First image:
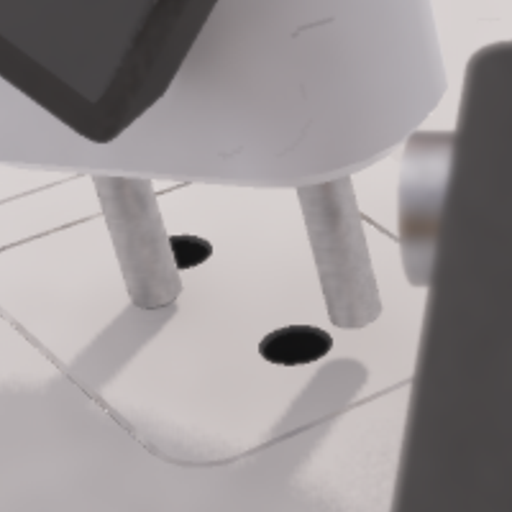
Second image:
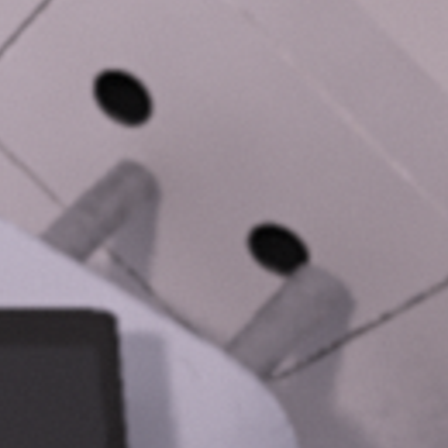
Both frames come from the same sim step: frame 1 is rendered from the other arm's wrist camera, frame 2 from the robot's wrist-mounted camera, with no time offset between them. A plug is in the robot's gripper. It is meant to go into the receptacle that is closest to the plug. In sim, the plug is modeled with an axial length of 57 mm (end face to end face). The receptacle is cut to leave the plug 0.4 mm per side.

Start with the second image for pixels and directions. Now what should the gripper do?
Swing the plug's back end 6.0 degrees right and 5.4 degrees closer to the camera, pivoting on its tip. Twist it 28.8 degrees clockwise, as seen from its back end. Shift the plug 4.6 mm left and 1.6 mm closer to the camera. Then slide it straight in.
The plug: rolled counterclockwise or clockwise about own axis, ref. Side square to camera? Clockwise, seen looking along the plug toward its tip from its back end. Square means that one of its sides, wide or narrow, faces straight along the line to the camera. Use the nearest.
counterclockwise
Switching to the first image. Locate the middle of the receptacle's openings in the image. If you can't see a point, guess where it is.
(234,297)
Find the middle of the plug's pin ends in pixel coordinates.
(256,307)
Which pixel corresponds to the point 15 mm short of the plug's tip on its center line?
(212,152)
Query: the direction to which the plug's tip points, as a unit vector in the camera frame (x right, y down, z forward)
[0.10, 0.86, 0.51]
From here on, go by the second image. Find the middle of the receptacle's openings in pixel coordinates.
(200,174)
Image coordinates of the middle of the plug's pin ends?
(227,227)
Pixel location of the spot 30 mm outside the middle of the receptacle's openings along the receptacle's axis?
(21,399)
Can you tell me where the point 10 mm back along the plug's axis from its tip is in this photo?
(159,296)
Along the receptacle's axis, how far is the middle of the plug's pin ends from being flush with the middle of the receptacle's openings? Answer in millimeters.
1.6 mm
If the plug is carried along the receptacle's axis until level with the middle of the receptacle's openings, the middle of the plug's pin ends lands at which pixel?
(235,216)
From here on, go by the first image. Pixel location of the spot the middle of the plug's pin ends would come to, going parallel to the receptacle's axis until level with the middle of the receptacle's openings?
(257,324)
